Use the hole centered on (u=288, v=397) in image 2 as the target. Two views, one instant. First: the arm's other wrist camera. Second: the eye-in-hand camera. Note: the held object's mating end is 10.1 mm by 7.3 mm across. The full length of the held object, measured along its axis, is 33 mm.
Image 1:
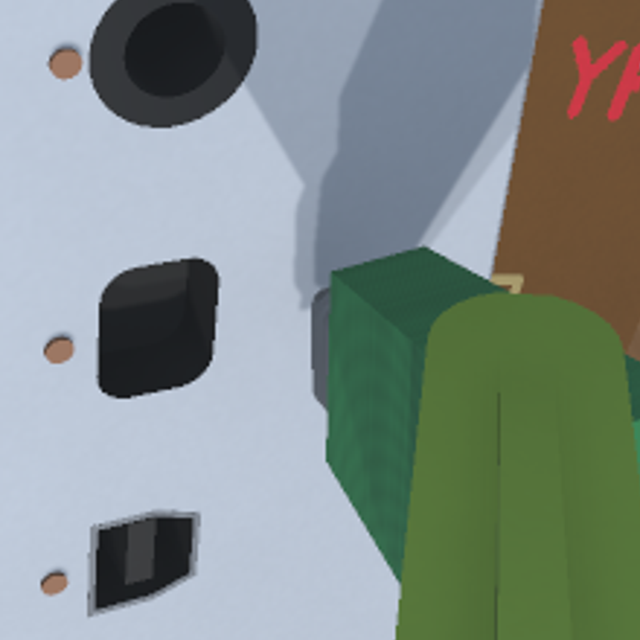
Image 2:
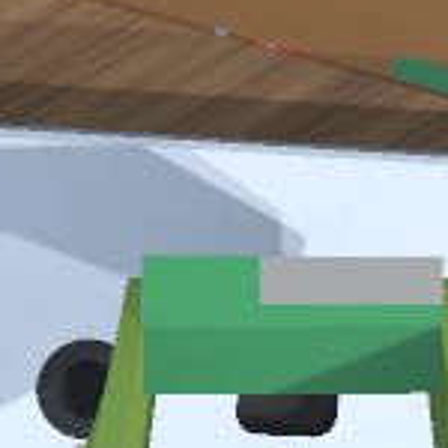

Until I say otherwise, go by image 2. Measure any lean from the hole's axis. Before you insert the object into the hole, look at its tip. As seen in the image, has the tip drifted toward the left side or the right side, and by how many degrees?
The right side, 4 degrees
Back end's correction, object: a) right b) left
a
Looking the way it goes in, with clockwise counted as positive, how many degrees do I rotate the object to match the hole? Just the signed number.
+3
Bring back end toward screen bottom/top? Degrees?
Toward screen bottom, 3°
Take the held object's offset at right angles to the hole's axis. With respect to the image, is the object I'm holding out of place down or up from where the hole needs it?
up
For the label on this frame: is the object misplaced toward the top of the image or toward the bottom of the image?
Top
